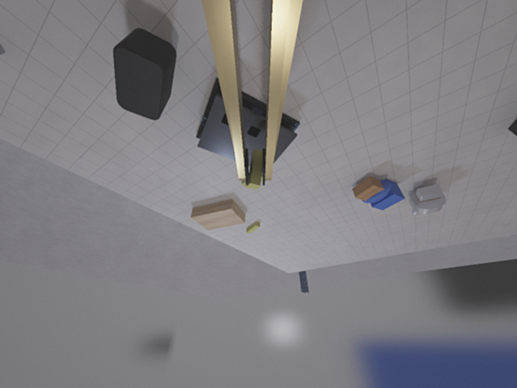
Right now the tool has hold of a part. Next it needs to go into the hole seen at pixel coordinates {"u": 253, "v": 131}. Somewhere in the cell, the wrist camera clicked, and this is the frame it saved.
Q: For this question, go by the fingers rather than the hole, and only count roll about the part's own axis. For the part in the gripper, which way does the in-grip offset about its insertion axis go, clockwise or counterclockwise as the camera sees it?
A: clockwise
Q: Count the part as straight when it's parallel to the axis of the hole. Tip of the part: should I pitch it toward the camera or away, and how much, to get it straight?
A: Away, 11°
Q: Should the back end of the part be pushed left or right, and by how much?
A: Right, 6°
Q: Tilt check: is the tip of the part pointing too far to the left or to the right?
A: right
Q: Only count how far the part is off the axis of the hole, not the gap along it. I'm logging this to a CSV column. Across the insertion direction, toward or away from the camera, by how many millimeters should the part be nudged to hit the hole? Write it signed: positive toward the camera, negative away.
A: 10.4
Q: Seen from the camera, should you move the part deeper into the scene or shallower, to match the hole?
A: Shallower
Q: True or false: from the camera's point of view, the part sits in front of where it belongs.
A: False
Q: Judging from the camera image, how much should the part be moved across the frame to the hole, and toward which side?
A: 3.4 mm toward the left
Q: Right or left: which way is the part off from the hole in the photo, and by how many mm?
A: Right, 3.4 mm
